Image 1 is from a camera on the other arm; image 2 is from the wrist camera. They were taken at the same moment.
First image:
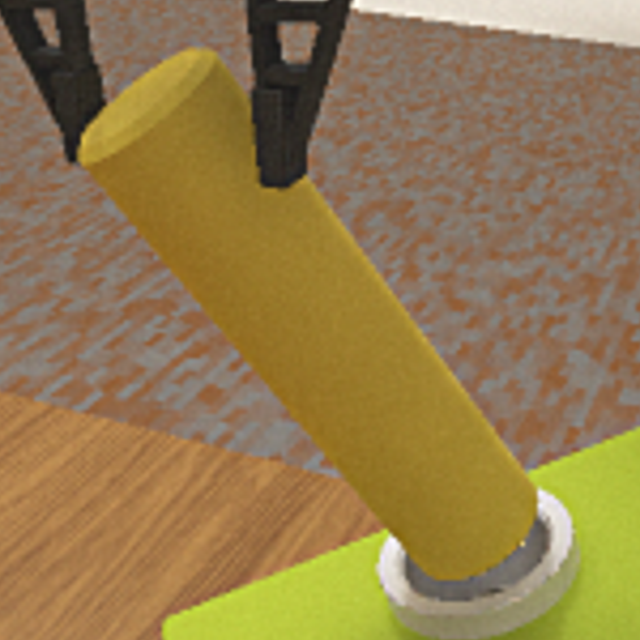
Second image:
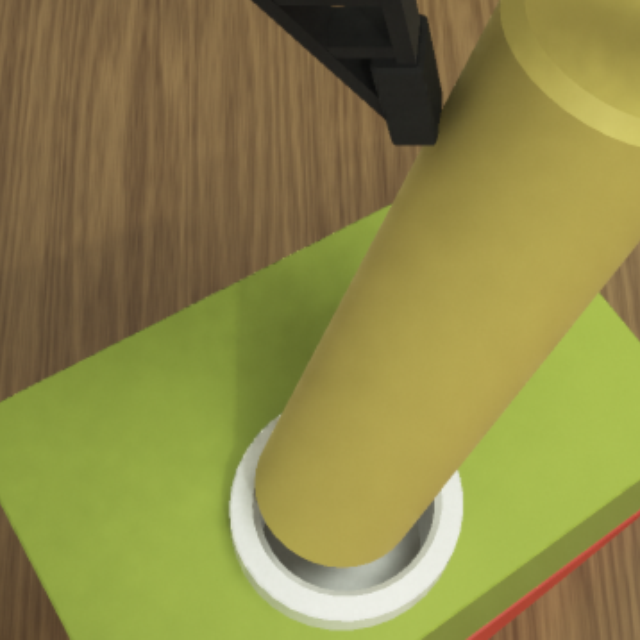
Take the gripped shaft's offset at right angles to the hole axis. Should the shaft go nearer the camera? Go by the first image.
No
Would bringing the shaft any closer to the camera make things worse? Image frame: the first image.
Yes
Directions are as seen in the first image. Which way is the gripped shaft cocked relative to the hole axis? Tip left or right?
Right
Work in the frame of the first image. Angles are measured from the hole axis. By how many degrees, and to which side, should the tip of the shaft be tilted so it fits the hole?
15° to the left
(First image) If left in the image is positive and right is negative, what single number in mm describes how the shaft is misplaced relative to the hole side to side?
-2 mm
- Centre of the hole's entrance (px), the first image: [472, 545]
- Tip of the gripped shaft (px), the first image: [480, 531]
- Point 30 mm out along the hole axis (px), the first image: [433, 432]
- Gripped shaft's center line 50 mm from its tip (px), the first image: [346, 361]
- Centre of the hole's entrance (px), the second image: [348, 499]
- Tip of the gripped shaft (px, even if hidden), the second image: [334, 491]
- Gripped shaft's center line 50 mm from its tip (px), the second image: [431, 341]
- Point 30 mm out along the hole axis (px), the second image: [359, 436]
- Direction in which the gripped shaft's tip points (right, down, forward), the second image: [-0.39, 0.62, 0.67]
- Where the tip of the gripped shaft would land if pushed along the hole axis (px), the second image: [333, 499]
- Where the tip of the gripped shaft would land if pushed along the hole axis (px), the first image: [485, 545]
